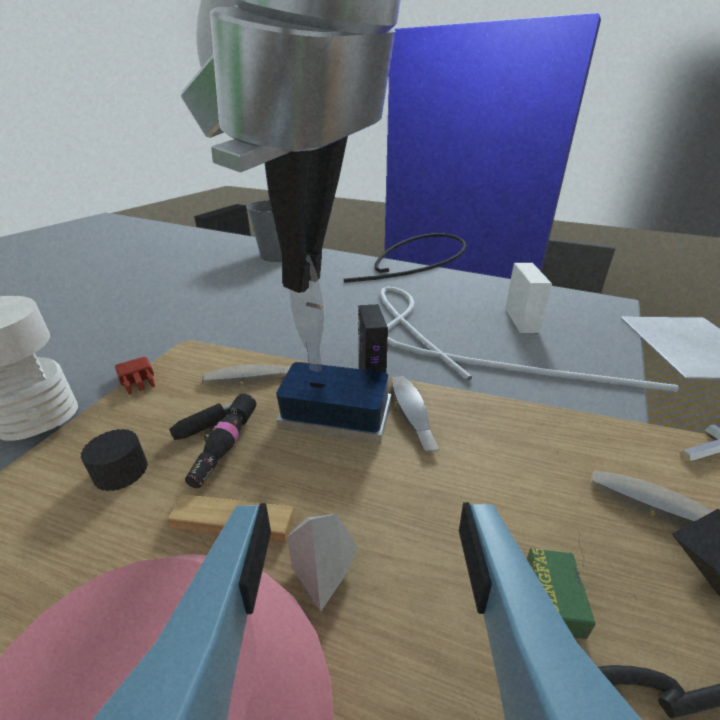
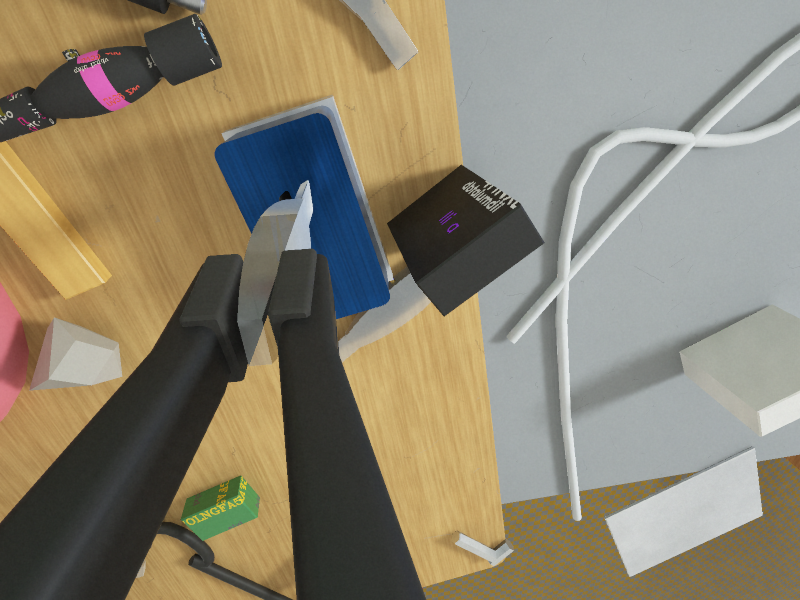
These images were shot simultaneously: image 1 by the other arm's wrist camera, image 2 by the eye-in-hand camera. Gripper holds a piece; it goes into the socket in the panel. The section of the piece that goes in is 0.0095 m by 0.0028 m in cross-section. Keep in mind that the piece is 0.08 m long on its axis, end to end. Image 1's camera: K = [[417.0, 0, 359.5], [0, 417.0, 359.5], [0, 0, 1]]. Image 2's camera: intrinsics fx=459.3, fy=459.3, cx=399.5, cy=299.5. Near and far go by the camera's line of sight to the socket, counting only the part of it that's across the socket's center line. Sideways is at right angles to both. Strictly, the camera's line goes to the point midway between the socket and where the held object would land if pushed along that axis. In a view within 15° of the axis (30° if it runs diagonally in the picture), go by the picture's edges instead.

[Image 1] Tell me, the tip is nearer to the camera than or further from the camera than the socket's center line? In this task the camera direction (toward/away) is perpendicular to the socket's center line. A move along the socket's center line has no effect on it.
further
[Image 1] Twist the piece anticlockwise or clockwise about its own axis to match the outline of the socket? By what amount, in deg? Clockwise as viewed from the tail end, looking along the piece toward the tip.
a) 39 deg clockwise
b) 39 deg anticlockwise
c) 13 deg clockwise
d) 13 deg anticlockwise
d
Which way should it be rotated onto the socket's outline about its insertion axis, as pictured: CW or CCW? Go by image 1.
CCW
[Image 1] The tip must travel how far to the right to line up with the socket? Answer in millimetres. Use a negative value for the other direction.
0.3
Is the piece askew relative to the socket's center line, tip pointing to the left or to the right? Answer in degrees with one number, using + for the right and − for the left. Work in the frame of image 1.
0
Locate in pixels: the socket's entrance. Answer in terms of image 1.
(317, 385)
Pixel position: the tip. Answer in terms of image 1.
(314, 369)
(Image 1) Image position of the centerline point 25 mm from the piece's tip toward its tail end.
(311, 338)
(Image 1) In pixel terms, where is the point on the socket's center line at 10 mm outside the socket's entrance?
(315, 373)
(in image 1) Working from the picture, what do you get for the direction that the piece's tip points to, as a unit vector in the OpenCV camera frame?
[0.03, 0.79, 0.61]
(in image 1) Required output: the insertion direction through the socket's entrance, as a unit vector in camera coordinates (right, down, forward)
[0.03, 0.79, 0.61]
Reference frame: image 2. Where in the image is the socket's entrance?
(289, 207)
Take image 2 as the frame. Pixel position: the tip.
(306, 195)
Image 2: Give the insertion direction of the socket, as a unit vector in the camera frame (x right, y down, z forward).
[-0.08, -0.48, 0.87]
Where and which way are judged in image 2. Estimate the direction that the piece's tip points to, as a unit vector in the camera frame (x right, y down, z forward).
[-0.08, -0.48, 0.87]
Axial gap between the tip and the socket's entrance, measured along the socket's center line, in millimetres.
6.2 mm
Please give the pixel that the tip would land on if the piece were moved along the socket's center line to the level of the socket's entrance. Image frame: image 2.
(308, 190)
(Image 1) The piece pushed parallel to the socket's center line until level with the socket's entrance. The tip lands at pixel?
(315, 376)
